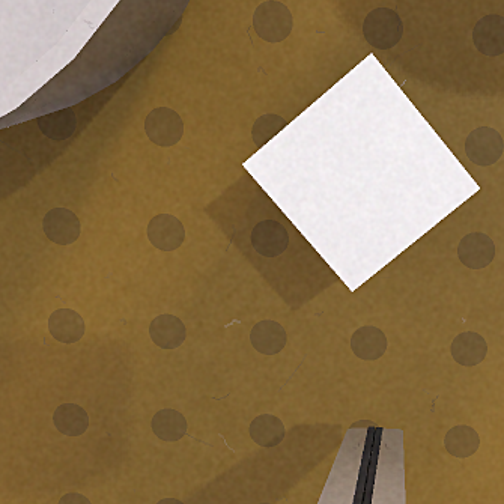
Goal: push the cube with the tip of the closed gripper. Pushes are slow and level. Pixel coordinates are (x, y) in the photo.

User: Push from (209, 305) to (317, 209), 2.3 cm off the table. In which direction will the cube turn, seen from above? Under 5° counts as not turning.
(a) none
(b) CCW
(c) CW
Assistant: a
